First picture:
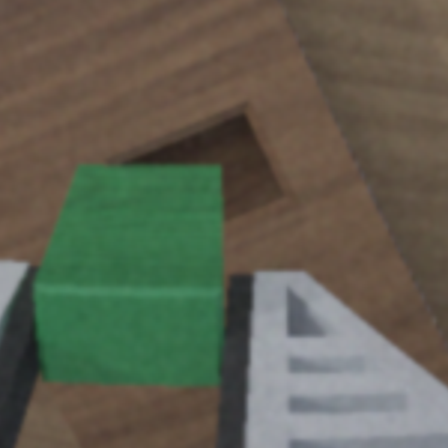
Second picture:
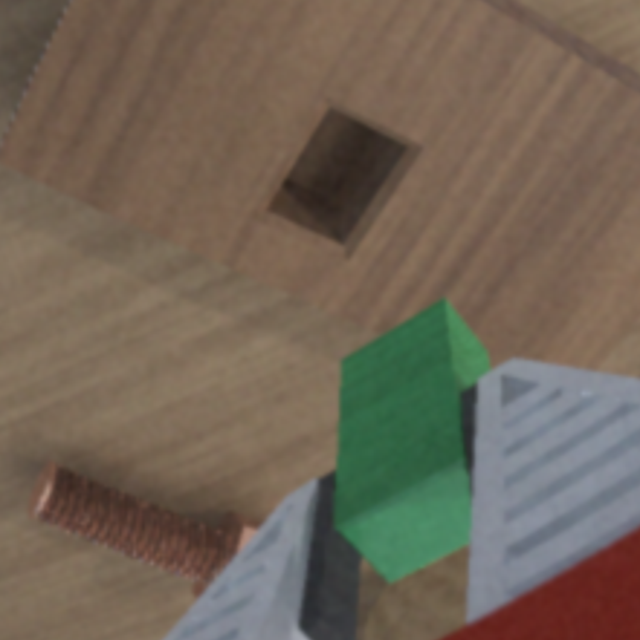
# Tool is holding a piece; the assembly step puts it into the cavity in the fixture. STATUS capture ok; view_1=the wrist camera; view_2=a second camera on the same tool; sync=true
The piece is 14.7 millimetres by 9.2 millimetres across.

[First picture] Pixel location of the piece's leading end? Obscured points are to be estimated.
(151, 204)

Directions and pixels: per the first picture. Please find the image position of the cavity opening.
(202, 183)

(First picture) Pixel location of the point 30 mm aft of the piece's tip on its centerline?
(131, 331)

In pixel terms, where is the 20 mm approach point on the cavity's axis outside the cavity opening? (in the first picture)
(190, 217)

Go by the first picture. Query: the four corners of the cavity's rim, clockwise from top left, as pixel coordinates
(119, 165), (244, 113), (285, 199), (160, 250)

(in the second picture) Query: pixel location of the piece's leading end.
(414, 353)

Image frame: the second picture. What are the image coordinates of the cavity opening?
(337, 183)

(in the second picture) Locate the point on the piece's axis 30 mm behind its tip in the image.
(424, 516)

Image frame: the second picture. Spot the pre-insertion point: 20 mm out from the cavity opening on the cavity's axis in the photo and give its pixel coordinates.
(351, 252)

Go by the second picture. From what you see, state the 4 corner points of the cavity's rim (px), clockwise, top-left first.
(330, 110), (410, 150), (344, 250), (265, 214)

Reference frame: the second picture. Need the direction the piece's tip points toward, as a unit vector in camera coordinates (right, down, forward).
[-0.03, -0.37, 0.93]

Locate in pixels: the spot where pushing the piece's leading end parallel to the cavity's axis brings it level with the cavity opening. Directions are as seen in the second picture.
(374, 201)

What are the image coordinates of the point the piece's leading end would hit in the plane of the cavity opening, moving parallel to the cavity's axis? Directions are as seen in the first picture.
(183, 141)

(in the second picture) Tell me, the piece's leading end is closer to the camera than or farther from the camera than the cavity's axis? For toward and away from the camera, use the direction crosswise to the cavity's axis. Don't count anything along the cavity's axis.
farther

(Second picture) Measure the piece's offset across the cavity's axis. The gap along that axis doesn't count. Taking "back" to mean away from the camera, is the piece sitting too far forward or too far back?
too far back

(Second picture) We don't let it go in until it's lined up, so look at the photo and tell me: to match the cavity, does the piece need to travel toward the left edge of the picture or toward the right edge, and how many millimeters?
Toward the left edge, 4.7 mm

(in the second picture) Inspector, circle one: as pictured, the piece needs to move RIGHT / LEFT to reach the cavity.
Left

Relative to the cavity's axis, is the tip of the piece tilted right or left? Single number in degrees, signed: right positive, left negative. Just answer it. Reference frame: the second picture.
6

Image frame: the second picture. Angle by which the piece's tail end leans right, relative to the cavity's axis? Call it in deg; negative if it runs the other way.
-6

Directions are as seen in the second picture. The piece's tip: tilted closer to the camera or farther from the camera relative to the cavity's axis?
farther

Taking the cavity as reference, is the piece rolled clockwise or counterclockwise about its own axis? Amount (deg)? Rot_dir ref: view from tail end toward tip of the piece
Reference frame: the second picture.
clockwise, 24°

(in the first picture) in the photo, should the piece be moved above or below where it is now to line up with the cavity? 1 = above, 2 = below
2

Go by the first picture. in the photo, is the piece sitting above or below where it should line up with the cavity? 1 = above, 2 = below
1
